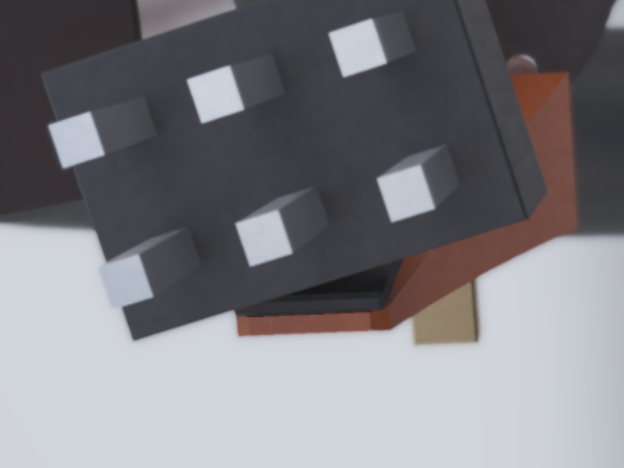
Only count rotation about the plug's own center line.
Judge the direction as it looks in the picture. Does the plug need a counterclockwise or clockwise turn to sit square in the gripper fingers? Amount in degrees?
15° clockwise

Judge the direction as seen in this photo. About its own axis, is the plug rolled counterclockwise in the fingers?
Yes

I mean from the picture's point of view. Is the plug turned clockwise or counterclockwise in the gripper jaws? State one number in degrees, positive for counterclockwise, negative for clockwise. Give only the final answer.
+15
